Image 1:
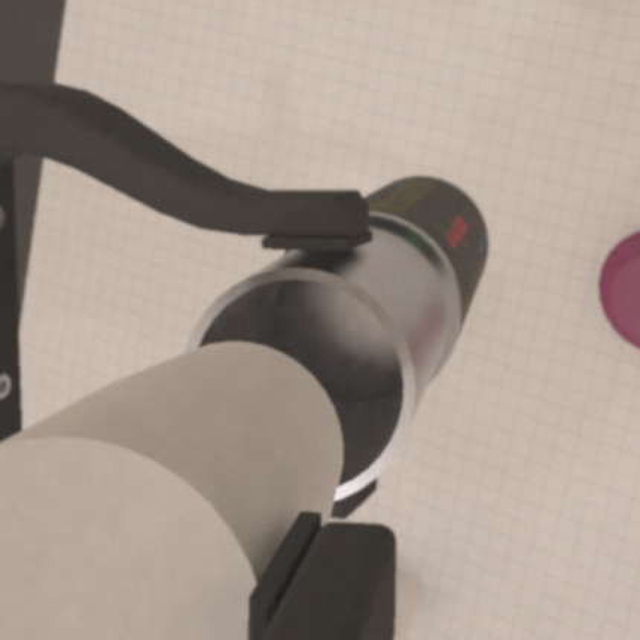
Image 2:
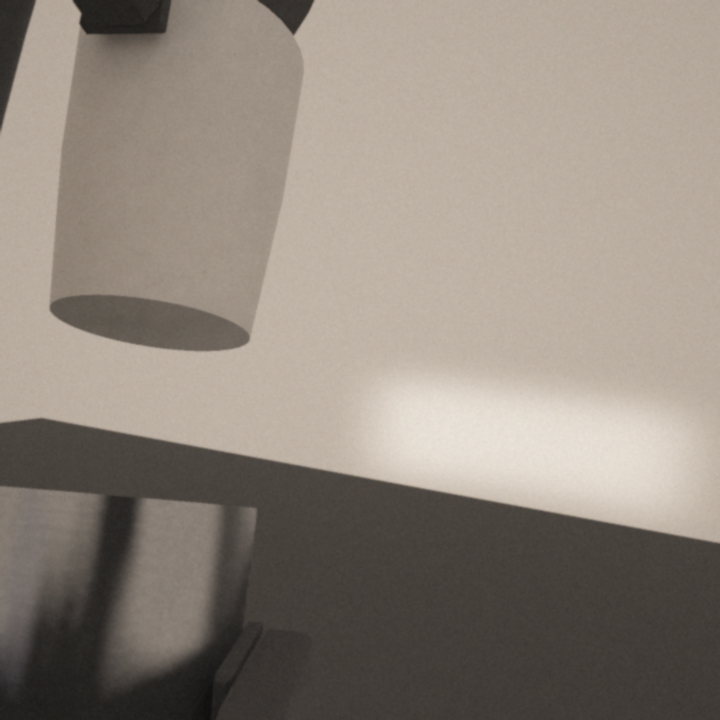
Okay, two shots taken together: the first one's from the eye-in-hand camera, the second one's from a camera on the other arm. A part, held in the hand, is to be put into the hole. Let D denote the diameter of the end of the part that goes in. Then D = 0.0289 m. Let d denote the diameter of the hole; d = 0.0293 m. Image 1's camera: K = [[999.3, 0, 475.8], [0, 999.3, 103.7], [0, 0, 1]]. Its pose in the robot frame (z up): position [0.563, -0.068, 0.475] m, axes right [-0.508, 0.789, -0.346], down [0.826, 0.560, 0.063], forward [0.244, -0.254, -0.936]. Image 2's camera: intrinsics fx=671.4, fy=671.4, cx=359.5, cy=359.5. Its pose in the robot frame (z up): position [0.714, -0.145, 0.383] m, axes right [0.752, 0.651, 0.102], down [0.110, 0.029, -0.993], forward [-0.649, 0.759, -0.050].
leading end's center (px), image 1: (236, 449)
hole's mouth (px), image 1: (296, 386)
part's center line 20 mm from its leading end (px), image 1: (169, 524)
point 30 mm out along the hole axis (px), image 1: (224, 470)
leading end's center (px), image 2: (153, 326)
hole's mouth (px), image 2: (125, 497)
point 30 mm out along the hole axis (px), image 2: (161, 268)
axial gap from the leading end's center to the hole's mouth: 21.5 mm
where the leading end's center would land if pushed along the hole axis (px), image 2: (126, 497)
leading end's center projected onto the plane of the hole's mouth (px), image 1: (286, 392)
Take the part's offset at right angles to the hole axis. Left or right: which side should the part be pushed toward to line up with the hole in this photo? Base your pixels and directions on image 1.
right
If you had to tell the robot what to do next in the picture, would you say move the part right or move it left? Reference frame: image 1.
I'd say move it right.
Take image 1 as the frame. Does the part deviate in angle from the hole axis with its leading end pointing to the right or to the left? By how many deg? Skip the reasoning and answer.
0°
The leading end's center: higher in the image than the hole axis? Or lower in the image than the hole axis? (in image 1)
lower
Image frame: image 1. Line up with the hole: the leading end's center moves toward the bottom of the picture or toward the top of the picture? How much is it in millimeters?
0.8 mm up
